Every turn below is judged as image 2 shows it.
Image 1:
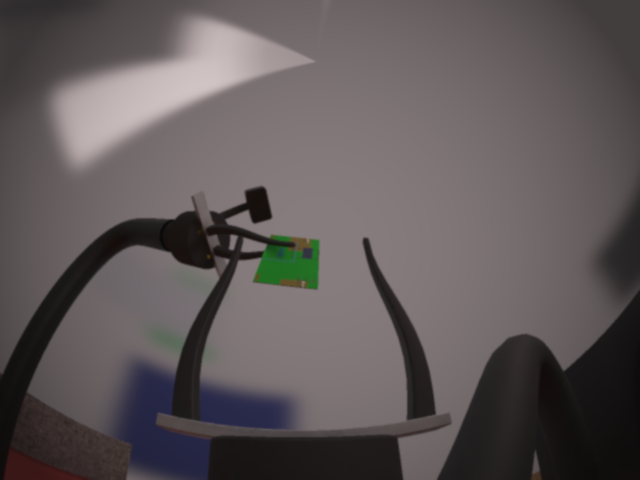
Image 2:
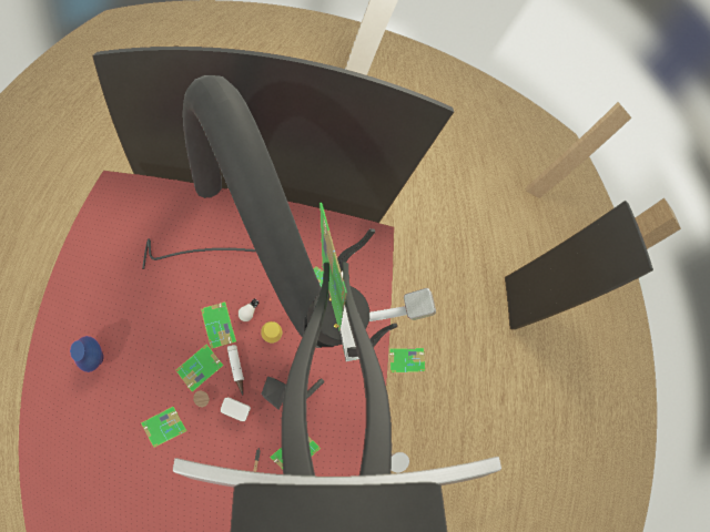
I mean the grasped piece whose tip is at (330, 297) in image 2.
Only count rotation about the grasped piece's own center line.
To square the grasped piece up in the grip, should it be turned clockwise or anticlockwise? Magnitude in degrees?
14.8° clockwise

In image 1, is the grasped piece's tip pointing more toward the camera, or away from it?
Toward

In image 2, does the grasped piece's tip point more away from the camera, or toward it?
Away
